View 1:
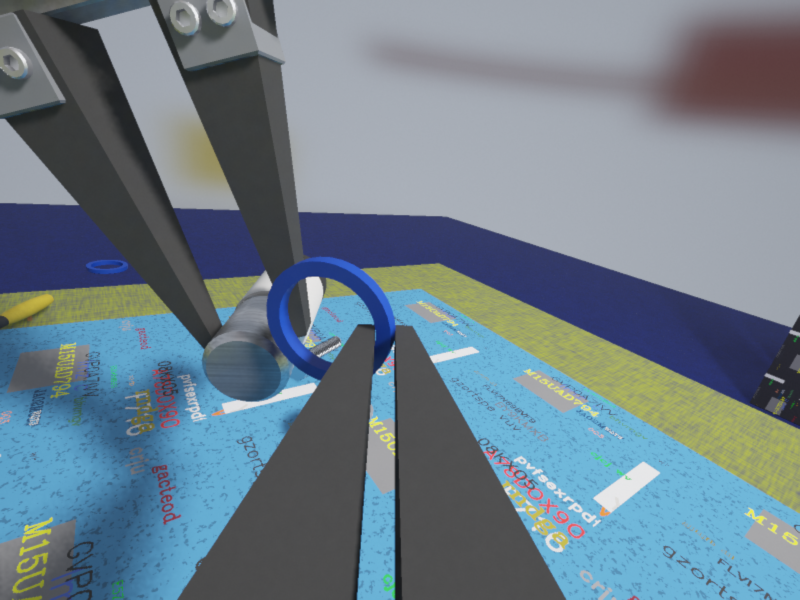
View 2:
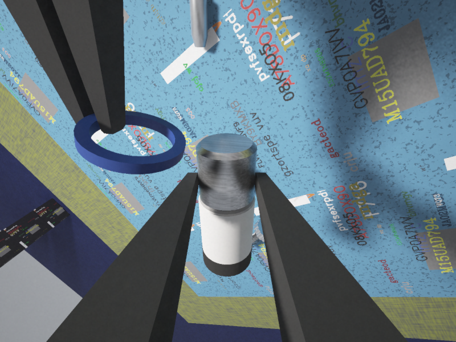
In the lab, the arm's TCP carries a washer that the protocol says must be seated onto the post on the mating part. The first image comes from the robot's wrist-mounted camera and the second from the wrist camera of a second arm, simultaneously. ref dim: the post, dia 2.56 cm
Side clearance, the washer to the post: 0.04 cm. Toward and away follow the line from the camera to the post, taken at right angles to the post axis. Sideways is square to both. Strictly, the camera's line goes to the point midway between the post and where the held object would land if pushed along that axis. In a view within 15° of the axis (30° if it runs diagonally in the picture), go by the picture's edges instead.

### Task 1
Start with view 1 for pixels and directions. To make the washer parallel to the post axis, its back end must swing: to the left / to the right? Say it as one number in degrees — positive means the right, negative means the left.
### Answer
17
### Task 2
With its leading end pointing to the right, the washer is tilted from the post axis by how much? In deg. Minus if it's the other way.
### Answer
17
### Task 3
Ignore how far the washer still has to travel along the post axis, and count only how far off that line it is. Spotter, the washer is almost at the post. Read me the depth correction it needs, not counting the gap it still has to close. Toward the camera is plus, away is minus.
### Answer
-30.9 mm
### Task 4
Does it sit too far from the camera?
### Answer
No.
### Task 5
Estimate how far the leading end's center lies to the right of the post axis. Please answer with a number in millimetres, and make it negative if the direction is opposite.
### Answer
16.0
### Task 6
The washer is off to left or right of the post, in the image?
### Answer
Right
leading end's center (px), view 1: [333, 319]
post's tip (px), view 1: [243, 372]
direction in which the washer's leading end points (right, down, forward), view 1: [0.29, -0.38, 0.88]
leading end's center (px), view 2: [134, 143]
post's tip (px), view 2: [226, 142]
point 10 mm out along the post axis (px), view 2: [226, 118]
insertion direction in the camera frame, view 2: [0.00, 0.87, 0.50]
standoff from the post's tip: 5.3 mm
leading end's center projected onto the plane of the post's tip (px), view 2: [137, 157]
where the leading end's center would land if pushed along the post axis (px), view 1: [335, 310]
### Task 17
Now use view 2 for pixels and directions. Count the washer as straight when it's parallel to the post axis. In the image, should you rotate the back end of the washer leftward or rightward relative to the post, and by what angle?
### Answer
Leftward, 16°
